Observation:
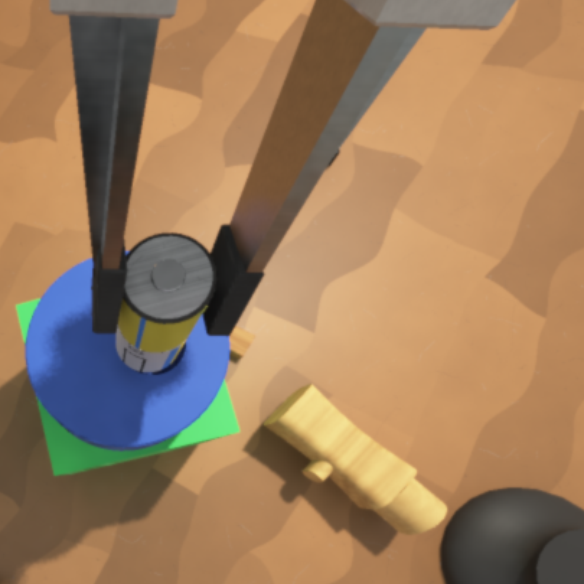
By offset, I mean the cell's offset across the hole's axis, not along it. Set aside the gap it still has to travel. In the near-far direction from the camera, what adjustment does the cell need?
Move it farther from the camera.
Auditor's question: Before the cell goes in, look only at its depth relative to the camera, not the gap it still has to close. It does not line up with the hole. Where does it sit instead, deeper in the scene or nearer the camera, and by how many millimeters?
Nearer the camera, 1 mm
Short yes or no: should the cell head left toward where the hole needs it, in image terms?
No
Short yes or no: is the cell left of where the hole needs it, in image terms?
Yes
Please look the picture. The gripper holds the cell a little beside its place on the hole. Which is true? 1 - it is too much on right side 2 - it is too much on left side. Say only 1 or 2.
2
